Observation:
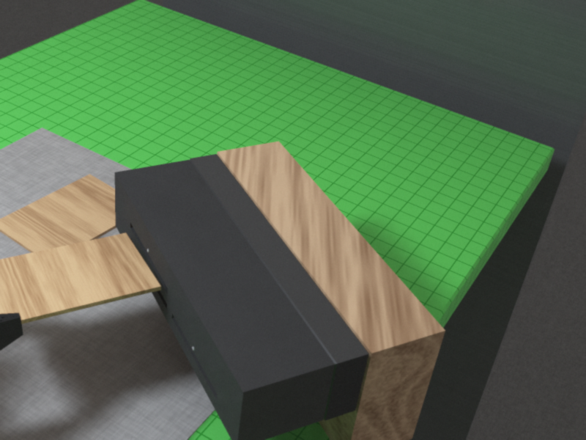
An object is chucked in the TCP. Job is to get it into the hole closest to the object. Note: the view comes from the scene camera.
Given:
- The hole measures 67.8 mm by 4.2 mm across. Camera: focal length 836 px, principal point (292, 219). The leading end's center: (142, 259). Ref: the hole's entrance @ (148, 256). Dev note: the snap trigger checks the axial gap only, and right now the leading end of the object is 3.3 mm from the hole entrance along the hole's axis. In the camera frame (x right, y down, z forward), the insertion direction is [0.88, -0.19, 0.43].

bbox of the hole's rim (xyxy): [130, 222, 167, 293]
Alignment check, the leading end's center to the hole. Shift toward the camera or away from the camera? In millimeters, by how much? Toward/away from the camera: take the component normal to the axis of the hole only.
Can't tell exactly from this view: probably between 9.0 mm toward and 1.0 mm away. A closer look or another angle would help.
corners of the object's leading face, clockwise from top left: (126, 232), (161, 285), (161, 289), (126, 236)
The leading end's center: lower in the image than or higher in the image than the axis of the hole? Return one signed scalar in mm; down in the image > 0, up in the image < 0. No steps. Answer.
+1.4
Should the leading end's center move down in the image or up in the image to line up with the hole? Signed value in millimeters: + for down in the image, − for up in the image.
-1.4
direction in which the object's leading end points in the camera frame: [0.89, -0.20, 0.42]
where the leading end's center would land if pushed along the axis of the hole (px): (148, 258)
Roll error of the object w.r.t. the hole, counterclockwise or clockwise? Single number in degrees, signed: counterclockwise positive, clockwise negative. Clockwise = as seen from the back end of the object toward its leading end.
+7.4
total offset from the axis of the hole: 1.8 mm
